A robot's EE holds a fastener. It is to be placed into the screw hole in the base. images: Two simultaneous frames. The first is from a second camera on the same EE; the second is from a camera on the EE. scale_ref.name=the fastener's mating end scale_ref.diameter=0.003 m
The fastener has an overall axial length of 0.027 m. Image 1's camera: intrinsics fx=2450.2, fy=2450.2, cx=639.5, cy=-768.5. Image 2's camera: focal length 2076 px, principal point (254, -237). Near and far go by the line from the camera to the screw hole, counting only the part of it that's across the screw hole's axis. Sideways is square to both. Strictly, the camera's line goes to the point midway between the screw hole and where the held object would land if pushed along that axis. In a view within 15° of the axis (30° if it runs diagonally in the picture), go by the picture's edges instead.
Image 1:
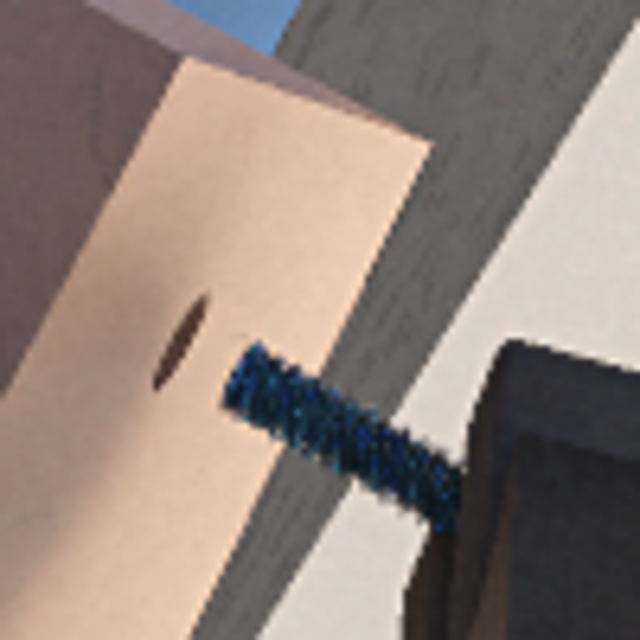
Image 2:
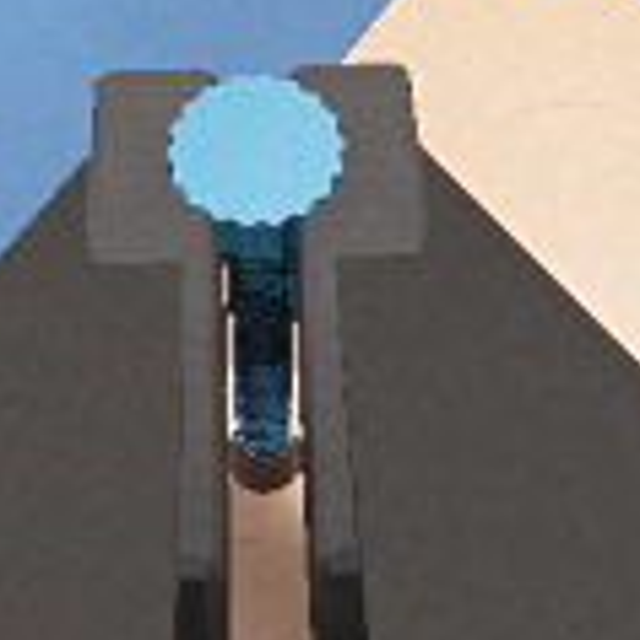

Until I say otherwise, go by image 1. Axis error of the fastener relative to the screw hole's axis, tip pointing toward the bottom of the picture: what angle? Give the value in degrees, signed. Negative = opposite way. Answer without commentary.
0
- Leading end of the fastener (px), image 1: (237, 374)
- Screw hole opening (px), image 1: (181, 341)
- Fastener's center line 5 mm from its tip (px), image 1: (347, 437)
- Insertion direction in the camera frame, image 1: [-0.89, -0.39, 0.23]
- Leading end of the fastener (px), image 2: (264, 433)
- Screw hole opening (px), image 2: (264, 455)
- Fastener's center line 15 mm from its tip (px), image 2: (260, 291)
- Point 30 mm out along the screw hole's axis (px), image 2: (259, 144)
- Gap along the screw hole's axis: 2.6 mm
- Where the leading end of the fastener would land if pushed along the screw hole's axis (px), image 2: (265, 455)
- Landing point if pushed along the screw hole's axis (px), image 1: (181, 342)
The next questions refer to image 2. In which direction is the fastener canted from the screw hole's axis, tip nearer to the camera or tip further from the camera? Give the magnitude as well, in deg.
0°
